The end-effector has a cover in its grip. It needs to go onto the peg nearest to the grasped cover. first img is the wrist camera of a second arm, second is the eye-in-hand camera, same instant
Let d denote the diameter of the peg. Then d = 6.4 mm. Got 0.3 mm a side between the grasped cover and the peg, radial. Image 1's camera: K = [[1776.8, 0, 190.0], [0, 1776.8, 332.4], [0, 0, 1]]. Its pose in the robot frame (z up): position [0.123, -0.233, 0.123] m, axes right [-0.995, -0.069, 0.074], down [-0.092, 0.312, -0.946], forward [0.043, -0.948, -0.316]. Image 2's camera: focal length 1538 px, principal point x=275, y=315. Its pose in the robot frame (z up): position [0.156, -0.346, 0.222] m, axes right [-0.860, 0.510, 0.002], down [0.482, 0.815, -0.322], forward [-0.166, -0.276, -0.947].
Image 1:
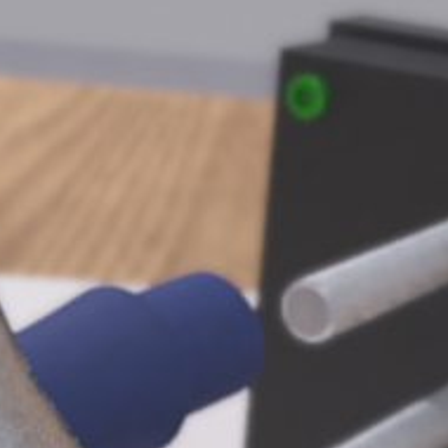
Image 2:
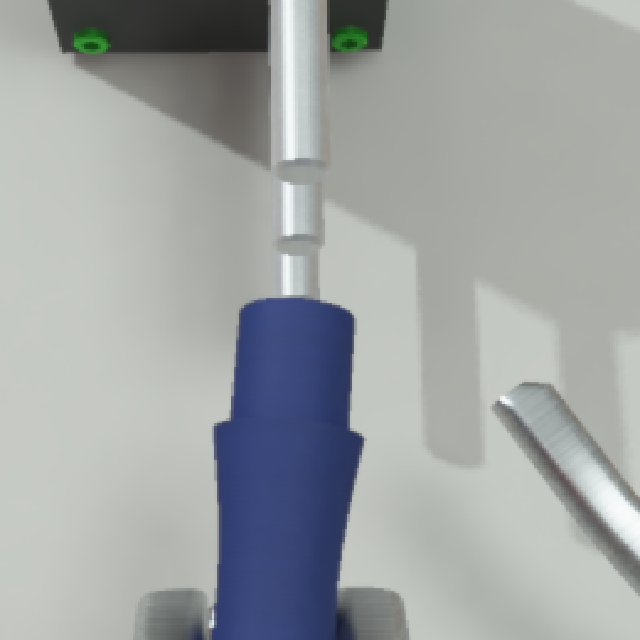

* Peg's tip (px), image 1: x=306, y=312
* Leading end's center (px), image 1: x=212, y=333
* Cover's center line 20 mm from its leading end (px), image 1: x=64, y=394
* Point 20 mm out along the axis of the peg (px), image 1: x=195, y=359
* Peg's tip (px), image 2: x=301, y=175
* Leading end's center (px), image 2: x=297, y=313
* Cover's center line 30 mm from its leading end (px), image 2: x=275, y=605
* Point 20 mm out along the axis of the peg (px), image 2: x=304, y=352
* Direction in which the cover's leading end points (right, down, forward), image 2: [0.08, -0.96, 0.27]
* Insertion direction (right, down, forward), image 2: [-0.01, -0.95, 0.32]
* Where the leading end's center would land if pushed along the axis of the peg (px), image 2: x=295, y=170
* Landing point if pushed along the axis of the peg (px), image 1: x=302, y=297
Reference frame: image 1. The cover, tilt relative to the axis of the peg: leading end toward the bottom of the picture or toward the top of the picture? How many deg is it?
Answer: 0 degrees
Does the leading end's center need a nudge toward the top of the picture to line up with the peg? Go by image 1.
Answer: No
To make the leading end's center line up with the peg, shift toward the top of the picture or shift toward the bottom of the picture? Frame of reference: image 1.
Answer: Down
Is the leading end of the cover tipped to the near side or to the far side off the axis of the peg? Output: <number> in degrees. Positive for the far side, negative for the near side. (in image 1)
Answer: -6
